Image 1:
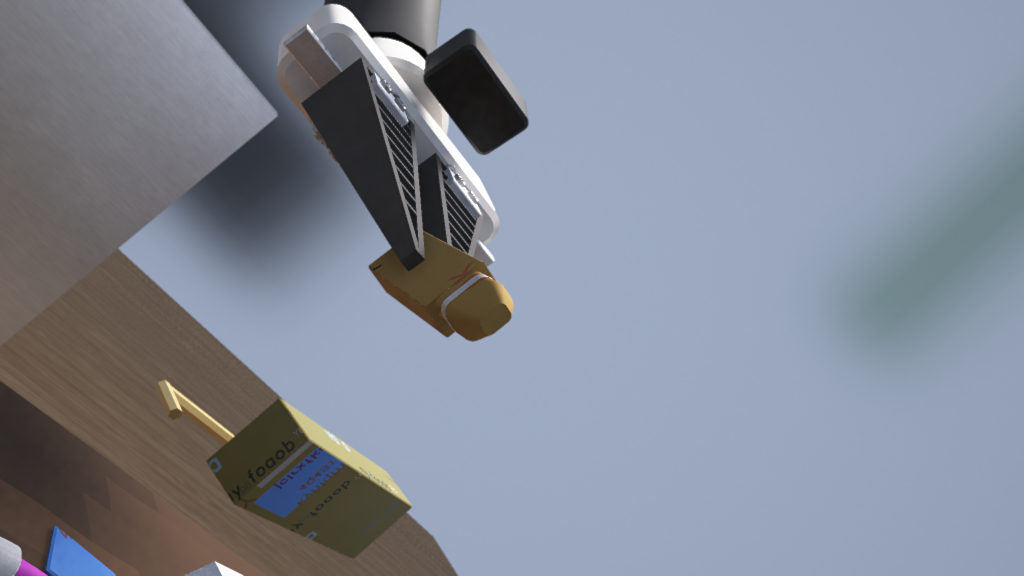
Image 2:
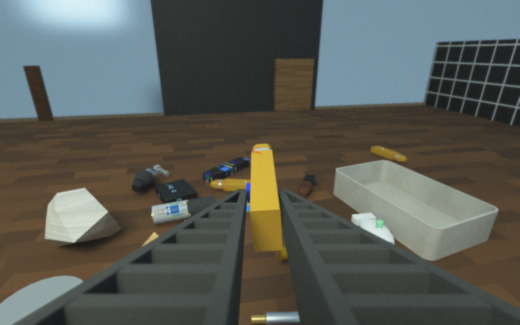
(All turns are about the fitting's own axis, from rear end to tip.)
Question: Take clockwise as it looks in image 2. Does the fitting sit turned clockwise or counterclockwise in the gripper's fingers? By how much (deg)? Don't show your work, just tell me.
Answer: counterclockwise, 5 degrees
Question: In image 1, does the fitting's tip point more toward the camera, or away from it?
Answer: toward
